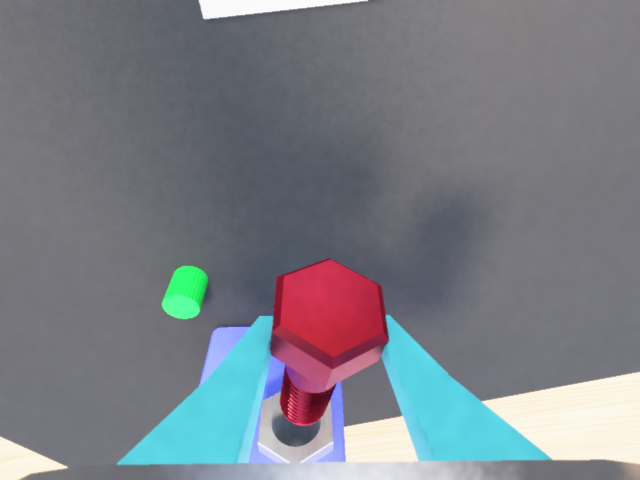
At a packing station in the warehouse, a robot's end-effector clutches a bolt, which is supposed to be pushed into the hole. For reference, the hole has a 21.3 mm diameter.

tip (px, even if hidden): [303, 401]
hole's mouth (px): [296, 420]
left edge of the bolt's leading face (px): [281, 402]
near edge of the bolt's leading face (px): [304, 424]
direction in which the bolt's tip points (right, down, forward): [-0.14, 0.68, 0.72]
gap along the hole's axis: 12.6 mm
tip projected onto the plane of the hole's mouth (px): [303, 415]
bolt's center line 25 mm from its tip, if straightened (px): [301, 368]
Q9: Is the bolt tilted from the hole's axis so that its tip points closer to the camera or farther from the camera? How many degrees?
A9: 7° farther
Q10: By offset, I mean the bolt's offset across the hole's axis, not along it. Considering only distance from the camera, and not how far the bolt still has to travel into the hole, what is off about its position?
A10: It is too far from the camera
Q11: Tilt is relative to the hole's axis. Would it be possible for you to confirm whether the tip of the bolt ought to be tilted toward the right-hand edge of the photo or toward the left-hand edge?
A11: It ought to be tilted toward the right-hand edge.
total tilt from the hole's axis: 10°
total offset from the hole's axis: 3.8 mm
